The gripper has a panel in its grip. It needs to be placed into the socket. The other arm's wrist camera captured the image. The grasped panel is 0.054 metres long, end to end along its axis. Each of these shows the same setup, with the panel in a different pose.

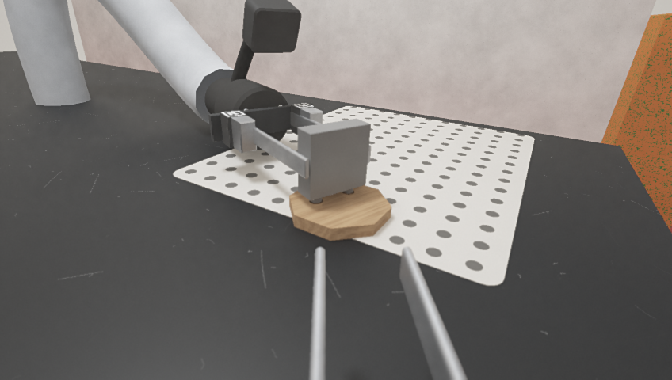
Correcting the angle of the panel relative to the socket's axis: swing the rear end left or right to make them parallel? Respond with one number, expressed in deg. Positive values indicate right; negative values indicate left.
0.0

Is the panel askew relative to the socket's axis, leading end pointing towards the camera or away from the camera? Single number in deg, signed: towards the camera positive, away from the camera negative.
0.0
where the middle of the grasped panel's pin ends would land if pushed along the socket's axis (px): (332, 196)

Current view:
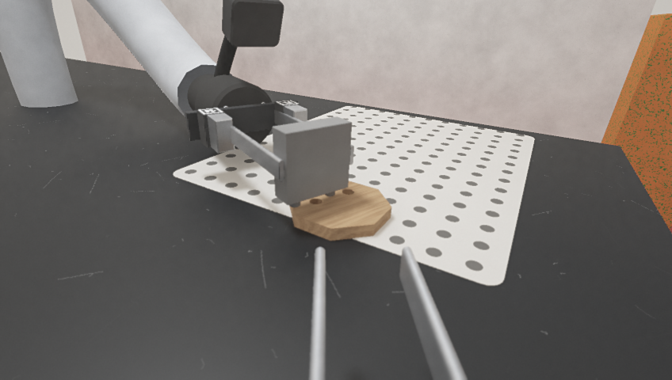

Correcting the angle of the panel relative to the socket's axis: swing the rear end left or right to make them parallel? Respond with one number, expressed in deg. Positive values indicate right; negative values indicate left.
0.0

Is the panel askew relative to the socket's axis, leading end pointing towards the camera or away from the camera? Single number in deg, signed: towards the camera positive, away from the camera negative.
0.0
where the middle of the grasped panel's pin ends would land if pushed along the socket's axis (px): (312, 205)

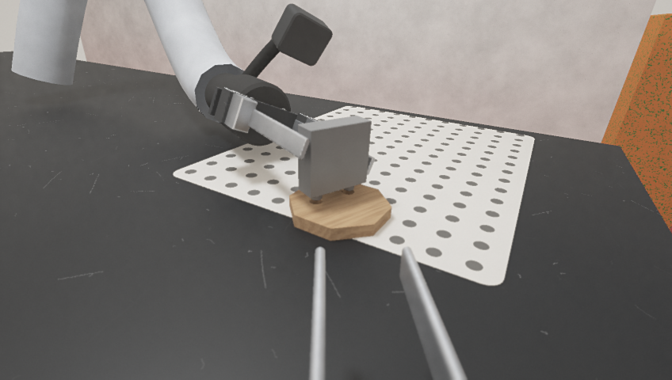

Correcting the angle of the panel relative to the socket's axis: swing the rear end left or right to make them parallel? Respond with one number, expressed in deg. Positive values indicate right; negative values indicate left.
0.0

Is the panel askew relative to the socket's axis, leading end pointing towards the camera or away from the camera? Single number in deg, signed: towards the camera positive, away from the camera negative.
-0.2
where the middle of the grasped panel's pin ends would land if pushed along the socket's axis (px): (332, 196)

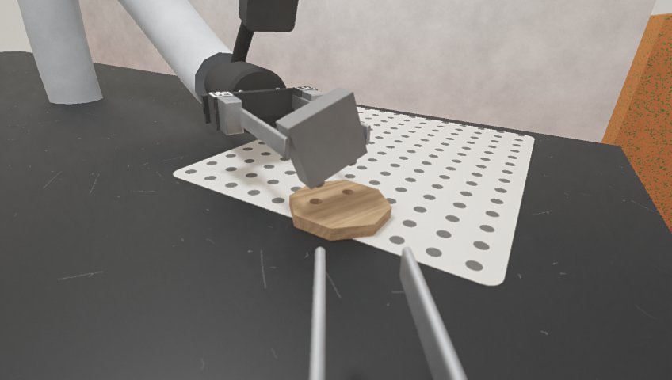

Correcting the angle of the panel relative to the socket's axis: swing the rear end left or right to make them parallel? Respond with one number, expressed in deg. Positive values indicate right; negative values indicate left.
+16.4

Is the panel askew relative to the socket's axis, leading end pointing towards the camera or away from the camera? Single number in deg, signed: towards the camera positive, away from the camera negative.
-13.6
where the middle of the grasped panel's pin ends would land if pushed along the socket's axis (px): (335, 197)

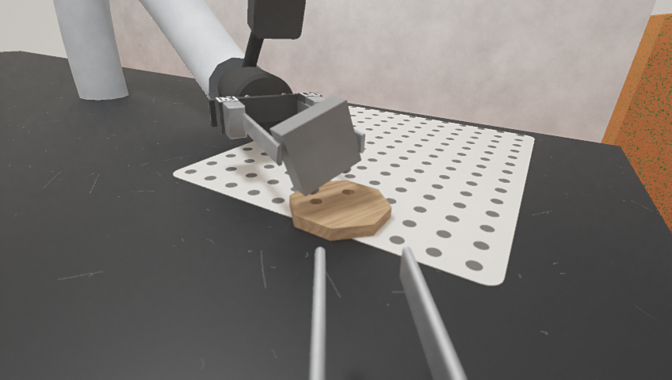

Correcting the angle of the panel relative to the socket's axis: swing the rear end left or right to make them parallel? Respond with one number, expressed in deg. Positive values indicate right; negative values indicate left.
+16.4

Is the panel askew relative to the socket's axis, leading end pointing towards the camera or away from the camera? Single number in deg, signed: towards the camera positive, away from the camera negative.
-11.3
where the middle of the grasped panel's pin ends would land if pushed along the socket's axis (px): (329, 198)

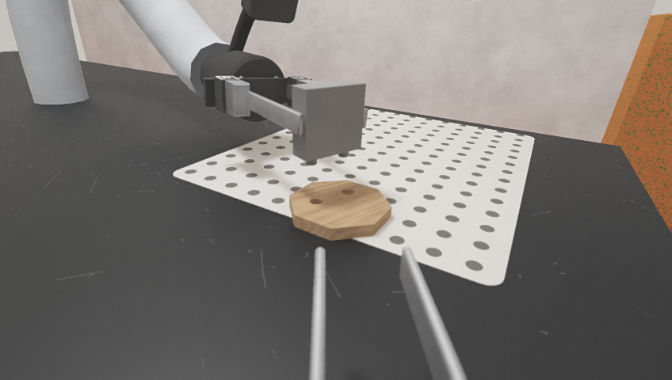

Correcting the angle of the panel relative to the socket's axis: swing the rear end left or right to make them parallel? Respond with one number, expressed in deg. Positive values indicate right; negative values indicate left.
0.0

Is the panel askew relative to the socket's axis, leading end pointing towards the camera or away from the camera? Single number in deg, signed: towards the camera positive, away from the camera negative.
0.0
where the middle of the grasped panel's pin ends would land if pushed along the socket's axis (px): (326, 191)

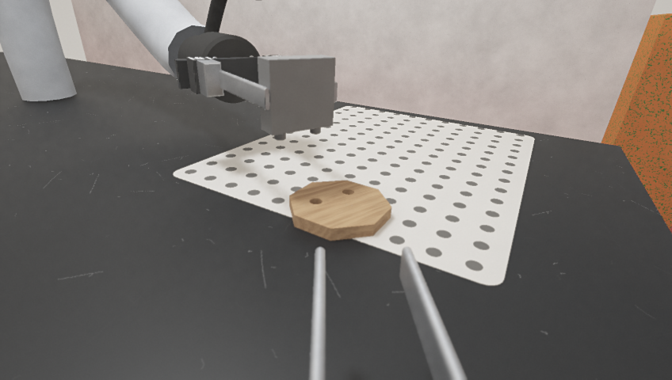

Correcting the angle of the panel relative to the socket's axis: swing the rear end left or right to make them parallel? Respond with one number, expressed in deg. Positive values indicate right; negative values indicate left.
0.0

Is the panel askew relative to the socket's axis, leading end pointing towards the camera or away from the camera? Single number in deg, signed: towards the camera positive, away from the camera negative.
0.0
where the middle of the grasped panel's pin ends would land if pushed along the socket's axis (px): (298, 187)
